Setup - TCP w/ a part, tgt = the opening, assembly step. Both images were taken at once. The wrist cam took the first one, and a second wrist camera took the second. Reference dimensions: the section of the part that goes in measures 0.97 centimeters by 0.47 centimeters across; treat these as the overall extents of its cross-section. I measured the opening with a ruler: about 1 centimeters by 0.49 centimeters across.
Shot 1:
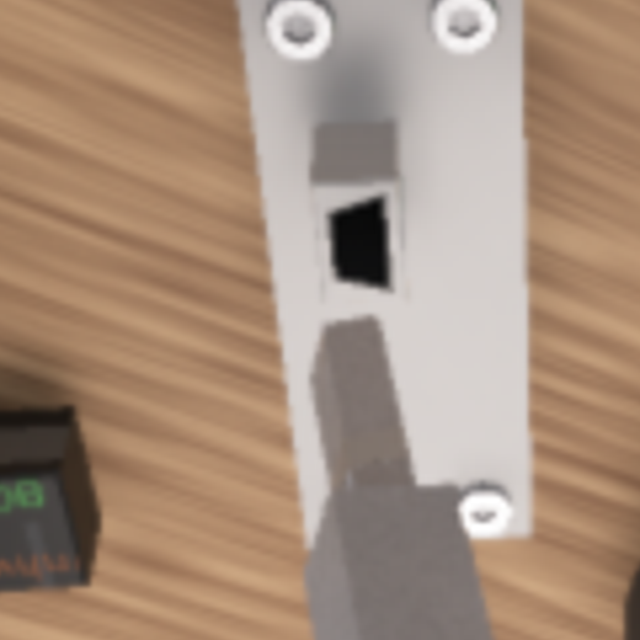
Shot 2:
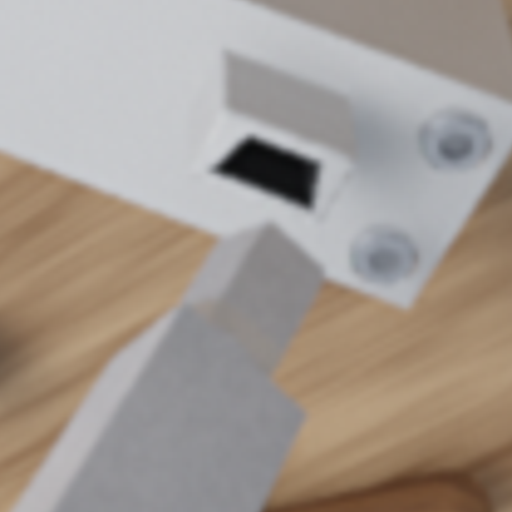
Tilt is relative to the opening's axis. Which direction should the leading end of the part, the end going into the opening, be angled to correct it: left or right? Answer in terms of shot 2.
left
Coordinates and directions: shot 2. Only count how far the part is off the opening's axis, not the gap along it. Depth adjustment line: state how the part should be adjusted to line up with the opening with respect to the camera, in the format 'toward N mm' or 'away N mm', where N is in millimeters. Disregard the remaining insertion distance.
away 1.6 mm
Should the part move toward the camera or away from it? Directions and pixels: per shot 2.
away
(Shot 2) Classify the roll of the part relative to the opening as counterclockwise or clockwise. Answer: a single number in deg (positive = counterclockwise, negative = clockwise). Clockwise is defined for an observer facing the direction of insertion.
-14
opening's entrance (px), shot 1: (359, 245)
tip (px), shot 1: (340, 344)
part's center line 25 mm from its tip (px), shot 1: (391, 593)
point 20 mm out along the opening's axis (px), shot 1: (359, 368)
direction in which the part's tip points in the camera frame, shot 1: [-0.24, -0.81, 0.54]
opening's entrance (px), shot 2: (272, 169)
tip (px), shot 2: (283, 254)
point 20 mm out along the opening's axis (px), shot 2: (280, 299)
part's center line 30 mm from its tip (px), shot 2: (156, 474)
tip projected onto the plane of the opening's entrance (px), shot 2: (276, 154)
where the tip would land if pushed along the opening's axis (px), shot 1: (342, 249)
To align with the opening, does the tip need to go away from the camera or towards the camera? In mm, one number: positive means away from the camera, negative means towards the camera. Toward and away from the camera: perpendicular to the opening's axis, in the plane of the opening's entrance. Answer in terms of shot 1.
-0.5
